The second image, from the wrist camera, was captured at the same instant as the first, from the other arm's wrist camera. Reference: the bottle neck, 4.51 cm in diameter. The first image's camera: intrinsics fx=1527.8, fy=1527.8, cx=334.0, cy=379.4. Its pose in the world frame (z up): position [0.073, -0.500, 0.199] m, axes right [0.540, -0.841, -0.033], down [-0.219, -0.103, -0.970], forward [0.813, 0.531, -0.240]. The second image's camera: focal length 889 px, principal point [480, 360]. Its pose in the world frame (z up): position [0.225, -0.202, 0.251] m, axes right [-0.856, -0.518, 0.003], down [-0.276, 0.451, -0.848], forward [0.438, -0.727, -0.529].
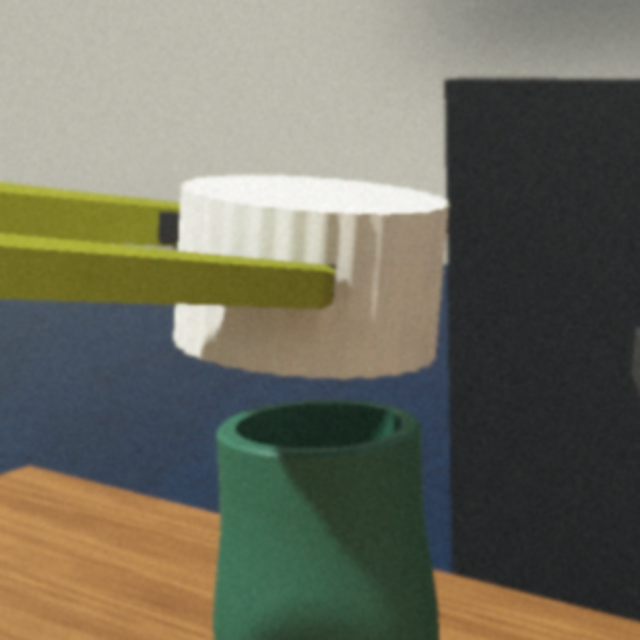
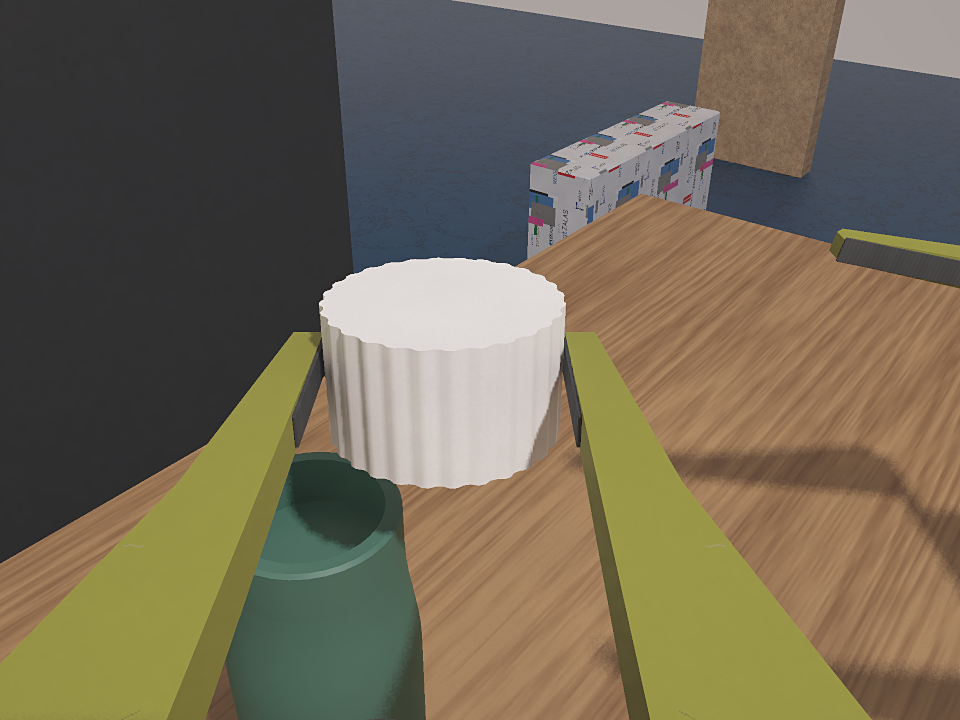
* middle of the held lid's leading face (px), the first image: [305, 346]
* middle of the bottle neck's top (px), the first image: [318, 424]
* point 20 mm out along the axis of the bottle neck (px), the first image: [315, 336]
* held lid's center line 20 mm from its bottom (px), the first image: [312, 245]
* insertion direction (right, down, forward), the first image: [0.03, 0.97, 0.24]
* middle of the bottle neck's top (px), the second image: [307, 507]
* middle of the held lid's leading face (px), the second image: [445, 423]
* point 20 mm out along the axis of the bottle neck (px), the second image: [299, 440]
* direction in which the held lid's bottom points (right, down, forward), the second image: [0.00, 0.90, 0.44]
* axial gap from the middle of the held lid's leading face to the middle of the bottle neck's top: 25.2 mm
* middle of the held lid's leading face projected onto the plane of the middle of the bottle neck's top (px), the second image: [447, 509]
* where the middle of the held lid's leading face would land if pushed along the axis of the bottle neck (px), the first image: [310, 469]
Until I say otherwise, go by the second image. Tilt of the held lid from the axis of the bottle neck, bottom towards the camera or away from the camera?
towards
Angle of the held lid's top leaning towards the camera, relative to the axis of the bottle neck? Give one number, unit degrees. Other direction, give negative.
-5.9
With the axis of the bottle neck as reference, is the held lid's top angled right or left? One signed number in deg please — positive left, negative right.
-0.7
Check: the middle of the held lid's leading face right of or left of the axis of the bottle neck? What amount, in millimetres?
32.8 mm right
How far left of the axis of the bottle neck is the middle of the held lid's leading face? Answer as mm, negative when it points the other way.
-32.8
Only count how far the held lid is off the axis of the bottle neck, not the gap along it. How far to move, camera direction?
5.4 mm away from the camera.
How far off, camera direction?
5.4 mm too close to the camera.
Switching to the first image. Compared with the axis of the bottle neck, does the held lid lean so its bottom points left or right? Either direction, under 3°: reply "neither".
left
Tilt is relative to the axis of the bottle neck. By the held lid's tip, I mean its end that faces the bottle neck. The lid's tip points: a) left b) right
a
